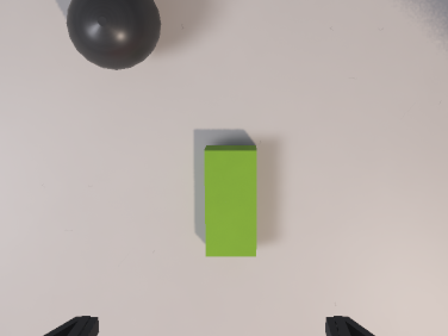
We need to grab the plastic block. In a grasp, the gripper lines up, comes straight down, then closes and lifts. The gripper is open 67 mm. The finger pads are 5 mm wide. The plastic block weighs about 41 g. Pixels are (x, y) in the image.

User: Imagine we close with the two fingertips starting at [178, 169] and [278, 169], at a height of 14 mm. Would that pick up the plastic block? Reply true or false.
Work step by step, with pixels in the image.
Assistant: Way in: clear.
The fingers overlap it by 4 mm from their tips.
Width at the pads: 33 mm
Once gripped, the pads press on it head-on.
Weight: about 41 g
Center of mass: [231, 200], 23 mm horizontally from the middle of where it's gripped
The pads can hold that.
Answer: true
